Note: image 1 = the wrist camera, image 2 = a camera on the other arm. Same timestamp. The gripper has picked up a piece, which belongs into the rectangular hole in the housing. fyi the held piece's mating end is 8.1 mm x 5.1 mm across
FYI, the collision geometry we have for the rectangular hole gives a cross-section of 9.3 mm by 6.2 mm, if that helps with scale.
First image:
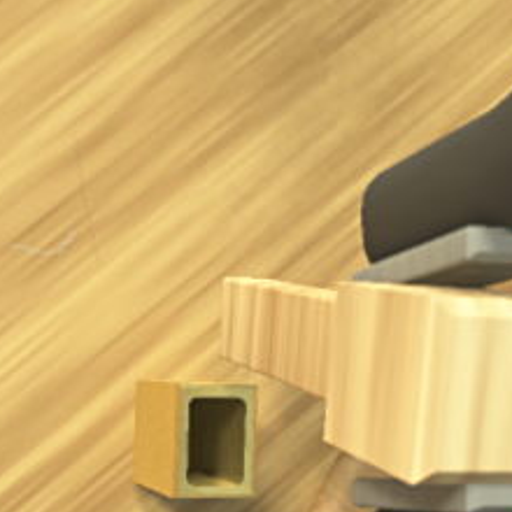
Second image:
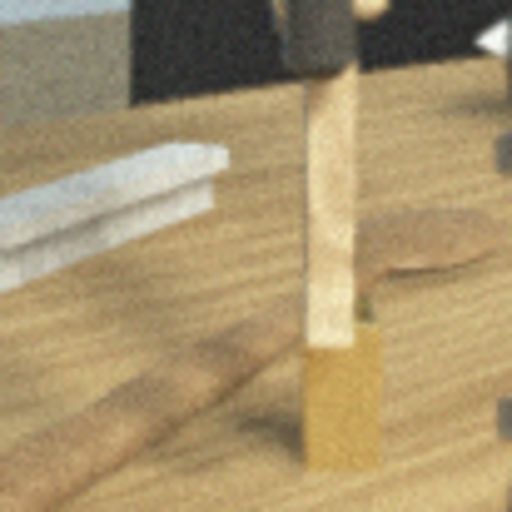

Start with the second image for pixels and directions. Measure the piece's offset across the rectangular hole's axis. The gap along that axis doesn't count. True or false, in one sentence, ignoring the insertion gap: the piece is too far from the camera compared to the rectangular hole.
False, it is not too far from the camera.

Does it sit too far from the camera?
No.

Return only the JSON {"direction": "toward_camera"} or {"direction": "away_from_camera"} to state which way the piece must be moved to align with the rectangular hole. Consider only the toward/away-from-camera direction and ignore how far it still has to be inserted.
{"direction": "away_from_camera"}

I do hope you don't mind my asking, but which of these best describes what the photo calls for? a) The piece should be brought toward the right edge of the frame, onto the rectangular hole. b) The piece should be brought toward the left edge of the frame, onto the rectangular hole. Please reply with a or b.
a

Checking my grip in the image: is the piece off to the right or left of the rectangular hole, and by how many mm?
Left, 1 mm

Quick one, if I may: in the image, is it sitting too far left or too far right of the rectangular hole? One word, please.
left

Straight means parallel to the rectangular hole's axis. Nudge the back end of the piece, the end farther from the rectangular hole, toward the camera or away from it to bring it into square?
Toward the camera

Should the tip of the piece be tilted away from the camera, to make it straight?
Yes
